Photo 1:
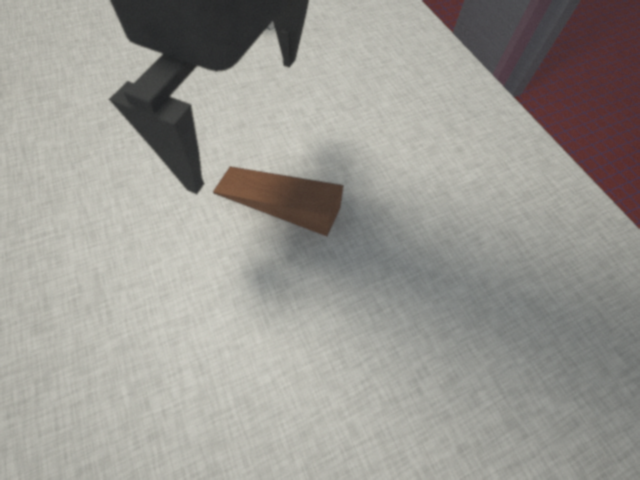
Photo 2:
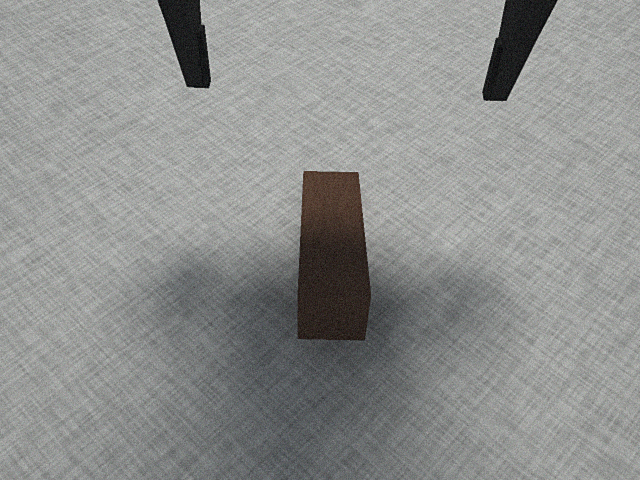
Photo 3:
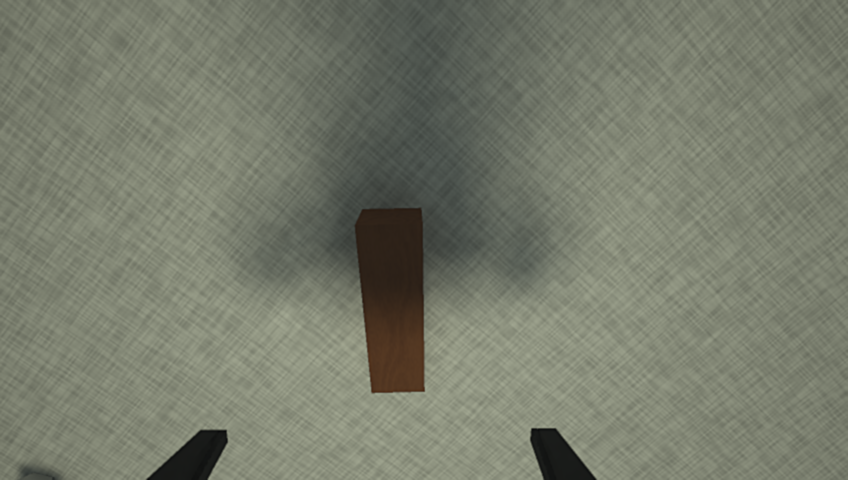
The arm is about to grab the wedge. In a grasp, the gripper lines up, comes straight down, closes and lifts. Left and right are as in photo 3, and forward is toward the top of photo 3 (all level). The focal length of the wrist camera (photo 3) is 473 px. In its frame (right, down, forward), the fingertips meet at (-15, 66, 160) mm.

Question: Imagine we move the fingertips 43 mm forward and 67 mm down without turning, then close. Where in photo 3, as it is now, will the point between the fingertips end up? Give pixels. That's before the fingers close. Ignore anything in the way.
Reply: (386, 252)

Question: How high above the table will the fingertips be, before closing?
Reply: 8 mm

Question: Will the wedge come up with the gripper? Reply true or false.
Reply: true
